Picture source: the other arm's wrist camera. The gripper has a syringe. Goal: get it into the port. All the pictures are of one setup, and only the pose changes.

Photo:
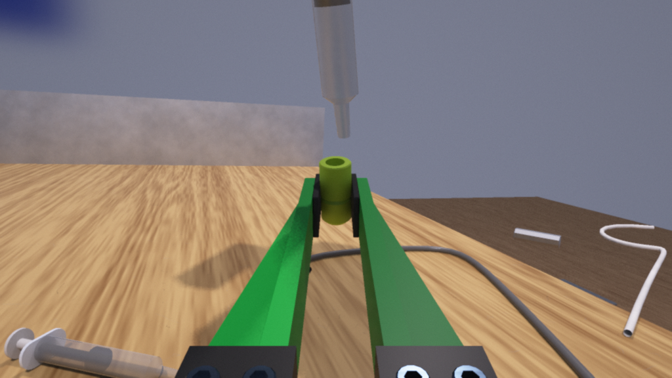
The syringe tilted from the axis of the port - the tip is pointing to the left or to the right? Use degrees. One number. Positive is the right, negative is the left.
4
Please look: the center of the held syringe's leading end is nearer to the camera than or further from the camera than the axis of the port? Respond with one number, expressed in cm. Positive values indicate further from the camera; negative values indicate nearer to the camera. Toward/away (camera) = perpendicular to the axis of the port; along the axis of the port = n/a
0.18
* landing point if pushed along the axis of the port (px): (344, 159)
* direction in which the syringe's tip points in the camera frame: [0.09, 0.89, 0.44]

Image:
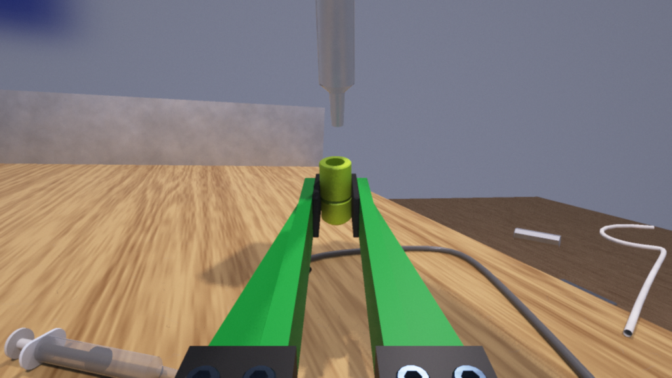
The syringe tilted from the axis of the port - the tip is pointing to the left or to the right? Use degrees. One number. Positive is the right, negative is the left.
0
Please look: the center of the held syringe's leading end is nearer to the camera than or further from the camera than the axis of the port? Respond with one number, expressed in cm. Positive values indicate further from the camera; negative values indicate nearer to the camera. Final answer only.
0.71
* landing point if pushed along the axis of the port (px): (338, 154)
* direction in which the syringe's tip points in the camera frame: [0.02, 0.89, 0.46]

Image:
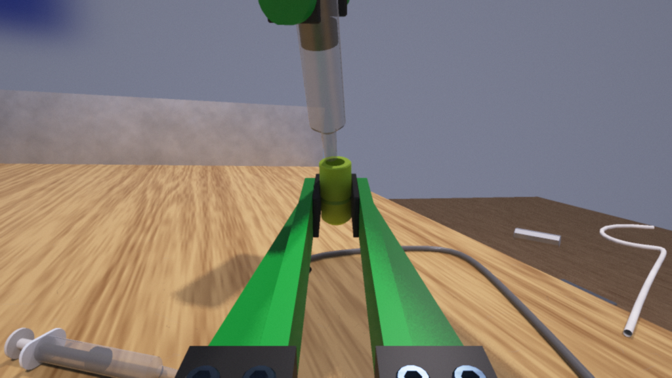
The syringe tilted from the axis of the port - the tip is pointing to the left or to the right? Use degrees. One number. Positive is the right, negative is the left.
3
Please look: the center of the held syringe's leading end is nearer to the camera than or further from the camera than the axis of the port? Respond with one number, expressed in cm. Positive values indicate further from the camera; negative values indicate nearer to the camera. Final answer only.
0.22
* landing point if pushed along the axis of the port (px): (331, 159)
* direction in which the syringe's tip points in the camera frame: [0.07, 0.75, 0.66]

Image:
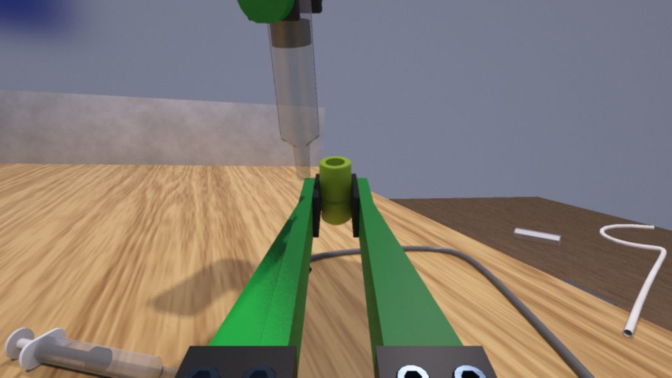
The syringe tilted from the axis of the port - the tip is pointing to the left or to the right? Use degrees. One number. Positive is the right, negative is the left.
1
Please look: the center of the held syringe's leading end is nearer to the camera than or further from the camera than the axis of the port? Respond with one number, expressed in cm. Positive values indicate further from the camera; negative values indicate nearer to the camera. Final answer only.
-1.22
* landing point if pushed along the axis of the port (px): (303, 178)
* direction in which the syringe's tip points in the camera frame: [0.04, 0.87, 0.50]
